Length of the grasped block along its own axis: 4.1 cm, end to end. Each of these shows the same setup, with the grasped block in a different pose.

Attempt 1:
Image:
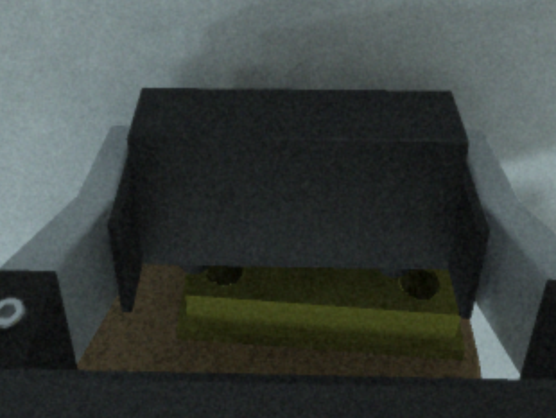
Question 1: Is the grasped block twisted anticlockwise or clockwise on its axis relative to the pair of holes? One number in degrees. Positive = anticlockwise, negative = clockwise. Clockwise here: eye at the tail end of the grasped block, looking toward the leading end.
2
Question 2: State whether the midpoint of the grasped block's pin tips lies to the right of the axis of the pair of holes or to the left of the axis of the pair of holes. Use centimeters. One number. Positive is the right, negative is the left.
-0.6
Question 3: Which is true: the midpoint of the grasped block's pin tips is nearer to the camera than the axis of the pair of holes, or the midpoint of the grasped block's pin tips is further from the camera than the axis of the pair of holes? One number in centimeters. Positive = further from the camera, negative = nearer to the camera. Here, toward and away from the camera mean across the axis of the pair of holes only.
-0.1
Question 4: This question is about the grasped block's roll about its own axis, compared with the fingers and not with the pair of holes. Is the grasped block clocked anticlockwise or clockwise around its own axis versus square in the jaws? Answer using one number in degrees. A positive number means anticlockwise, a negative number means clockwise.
0
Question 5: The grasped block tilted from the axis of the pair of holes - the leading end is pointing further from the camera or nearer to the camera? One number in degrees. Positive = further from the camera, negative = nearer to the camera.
0
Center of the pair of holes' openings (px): (321, 274)
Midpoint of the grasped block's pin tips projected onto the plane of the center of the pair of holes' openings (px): (292, 275)

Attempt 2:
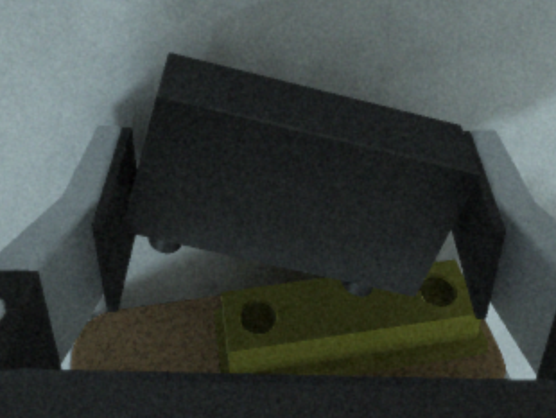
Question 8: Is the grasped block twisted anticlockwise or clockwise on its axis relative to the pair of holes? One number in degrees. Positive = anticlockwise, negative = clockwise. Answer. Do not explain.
-11
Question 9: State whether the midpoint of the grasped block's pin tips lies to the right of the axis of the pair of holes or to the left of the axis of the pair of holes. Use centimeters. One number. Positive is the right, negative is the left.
-2.0
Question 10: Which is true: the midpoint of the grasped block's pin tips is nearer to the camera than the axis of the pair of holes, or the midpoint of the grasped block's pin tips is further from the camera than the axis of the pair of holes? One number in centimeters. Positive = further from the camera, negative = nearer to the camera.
-0.5
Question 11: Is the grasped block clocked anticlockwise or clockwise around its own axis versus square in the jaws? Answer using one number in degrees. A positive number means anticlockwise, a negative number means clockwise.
0
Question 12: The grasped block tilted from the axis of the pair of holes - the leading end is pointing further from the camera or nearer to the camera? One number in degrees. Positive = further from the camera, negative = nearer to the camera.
-4
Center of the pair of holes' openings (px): (349, 302)
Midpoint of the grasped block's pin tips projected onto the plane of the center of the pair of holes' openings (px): (262, 315)

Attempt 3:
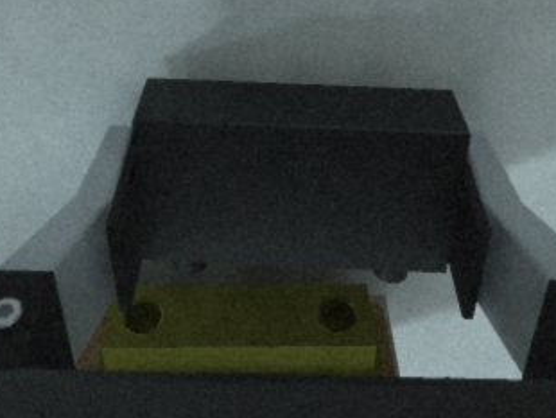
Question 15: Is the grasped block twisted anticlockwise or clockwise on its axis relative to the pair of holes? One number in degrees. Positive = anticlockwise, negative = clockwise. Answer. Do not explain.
-2
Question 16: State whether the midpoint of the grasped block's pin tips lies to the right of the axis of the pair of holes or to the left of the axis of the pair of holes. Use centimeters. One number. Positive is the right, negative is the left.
1.1
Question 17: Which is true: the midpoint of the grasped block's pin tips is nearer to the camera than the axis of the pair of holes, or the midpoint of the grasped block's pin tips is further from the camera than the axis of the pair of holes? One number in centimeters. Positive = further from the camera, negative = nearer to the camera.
0.2
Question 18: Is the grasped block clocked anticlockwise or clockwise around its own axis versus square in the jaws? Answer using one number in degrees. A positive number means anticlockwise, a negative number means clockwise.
0
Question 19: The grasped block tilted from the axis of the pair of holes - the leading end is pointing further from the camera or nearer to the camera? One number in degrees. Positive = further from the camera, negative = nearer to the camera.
-5
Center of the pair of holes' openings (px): (239, 314)
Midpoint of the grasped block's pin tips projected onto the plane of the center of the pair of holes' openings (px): (289, 304)
